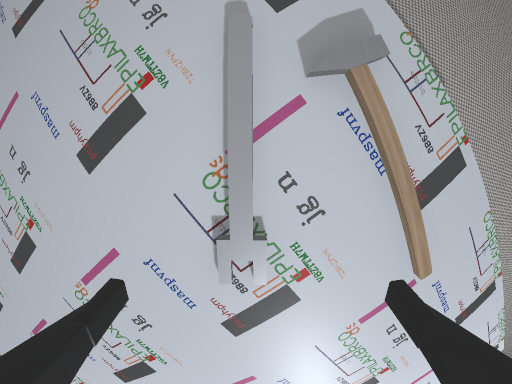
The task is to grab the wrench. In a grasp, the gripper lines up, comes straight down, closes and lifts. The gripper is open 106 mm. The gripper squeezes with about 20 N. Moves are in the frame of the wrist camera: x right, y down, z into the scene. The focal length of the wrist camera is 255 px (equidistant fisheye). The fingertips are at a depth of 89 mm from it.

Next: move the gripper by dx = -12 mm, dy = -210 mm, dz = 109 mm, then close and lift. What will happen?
The fingers miss it, and close on air.

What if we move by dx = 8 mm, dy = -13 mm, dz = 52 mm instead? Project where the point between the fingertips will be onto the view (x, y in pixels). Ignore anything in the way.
(270, 240)

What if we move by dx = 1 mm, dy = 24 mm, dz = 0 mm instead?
(259, 350)

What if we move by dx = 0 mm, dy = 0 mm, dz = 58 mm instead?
(256, 260)

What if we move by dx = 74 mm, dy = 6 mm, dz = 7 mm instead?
(414, 291)
